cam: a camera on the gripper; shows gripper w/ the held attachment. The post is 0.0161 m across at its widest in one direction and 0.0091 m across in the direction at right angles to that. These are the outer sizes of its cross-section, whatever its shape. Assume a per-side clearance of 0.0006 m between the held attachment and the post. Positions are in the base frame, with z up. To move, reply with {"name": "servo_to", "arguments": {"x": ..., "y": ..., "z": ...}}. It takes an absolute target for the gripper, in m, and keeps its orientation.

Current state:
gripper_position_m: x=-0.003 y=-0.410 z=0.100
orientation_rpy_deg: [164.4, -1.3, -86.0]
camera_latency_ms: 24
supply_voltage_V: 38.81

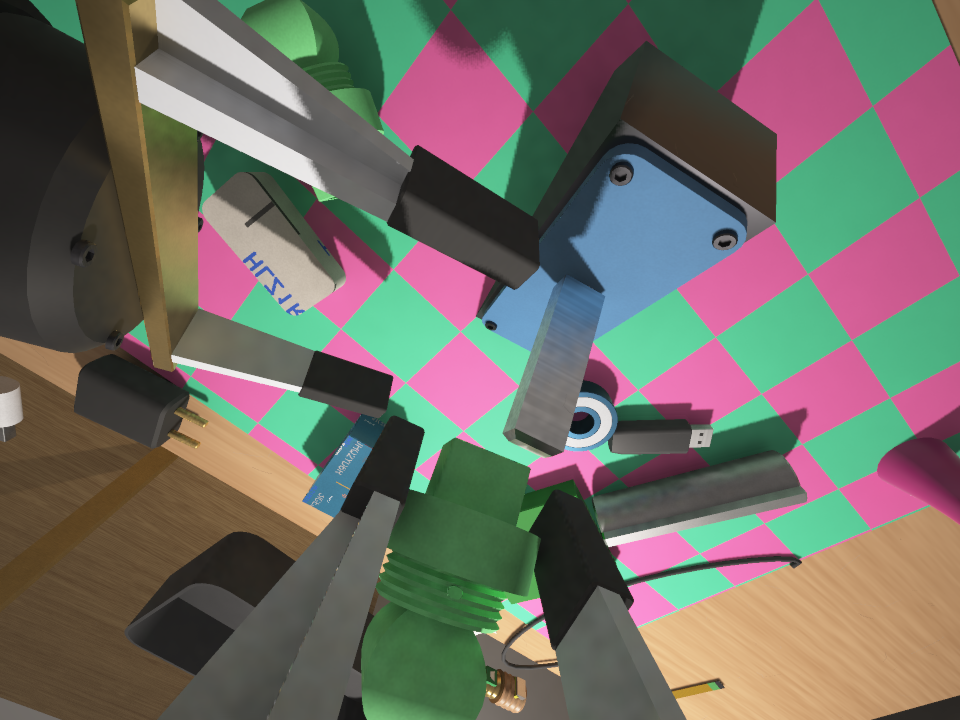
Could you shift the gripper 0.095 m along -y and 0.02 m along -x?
{"name": "servo_to", "arguments": {"x": -0.023, "y": -0.505, "z": 0.100}}
